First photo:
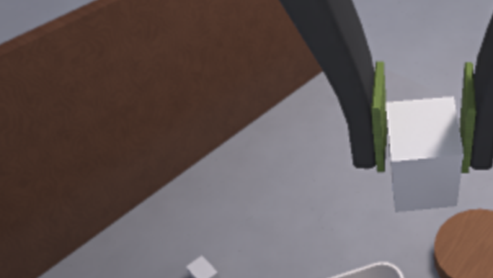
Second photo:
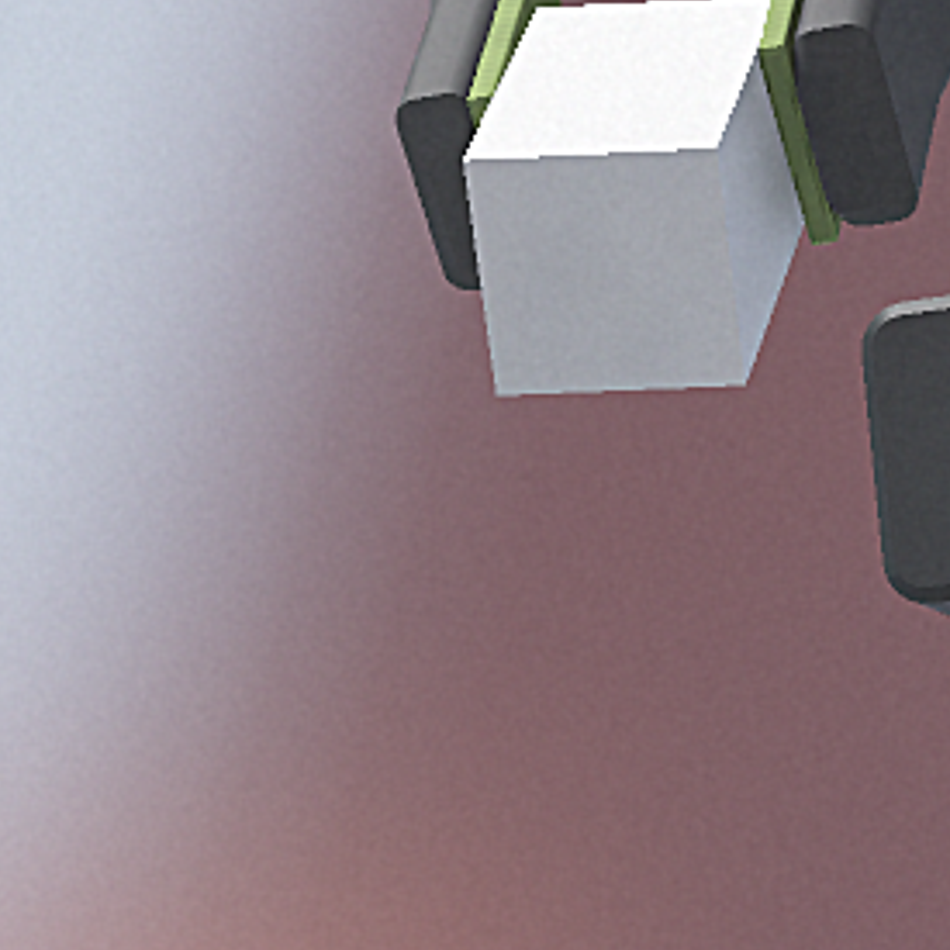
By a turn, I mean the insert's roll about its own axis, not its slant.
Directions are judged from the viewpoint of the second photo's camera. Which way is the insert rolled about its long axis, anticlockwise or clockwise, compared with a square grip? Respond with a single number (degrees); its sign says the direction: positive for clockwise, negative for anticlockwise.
+7
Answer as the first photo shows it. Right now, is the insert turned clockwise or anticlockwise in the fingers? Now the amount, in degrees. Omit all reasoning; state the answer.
anticlockwise, 7°
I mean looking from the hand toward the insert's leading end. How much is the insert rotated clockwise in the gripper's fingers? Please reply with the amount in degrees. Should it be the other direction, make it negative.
-7
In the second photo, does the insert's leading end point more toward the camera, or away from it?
toward
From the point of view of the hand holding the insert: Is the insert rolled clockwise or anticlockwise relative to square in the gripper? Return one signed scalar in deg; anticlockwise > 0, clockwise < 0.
+7
